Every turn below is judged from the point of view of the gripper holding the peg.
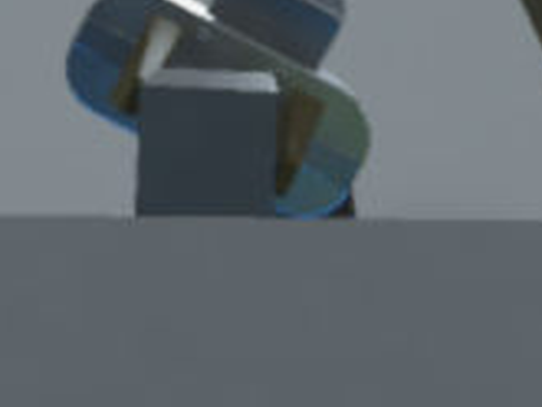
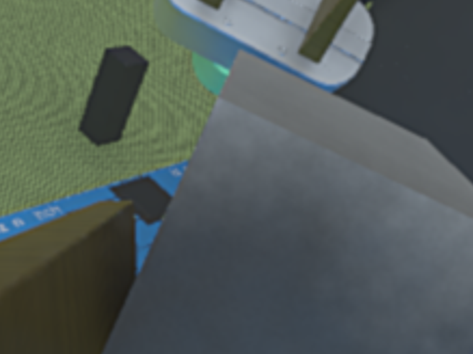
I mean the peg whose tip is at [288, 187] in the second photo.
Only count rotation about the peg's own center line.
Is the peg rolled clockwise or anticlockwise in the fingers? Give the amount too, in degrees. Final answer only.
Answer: clockwise, 25°

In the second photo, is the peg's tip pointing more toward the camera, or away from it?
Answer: away
